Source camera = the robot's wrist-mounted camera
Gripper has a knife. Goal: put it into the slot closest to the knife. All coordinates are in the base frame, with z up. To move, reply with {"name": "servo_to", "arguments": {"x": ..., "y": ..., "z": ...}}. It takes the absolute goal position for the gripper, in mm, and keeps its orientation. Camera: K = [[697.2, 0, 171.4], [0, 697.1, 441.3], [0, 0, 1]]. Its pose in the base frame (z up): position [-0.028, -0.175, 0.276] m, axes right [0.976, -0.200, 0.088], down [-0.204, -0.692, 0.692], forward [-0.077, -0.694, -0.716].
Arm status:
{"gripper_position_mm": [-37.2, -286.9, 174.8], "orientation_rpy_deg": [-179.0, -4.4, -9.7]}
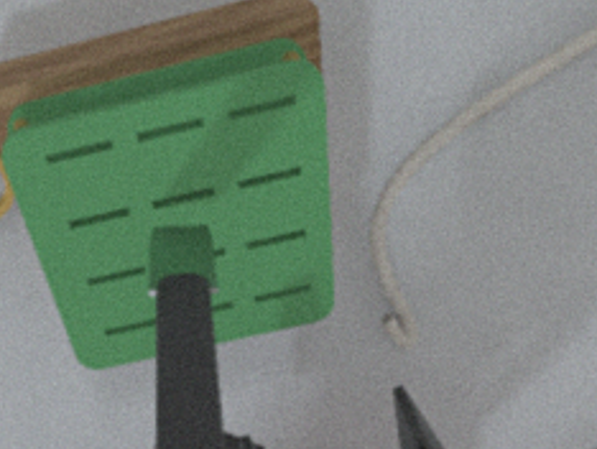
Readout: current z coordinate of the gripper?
174.8 mm
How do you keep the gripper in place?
{"name": "servo_to", "arguments": {"x": -37.2, "y": -286.9, "z": 174.8}}
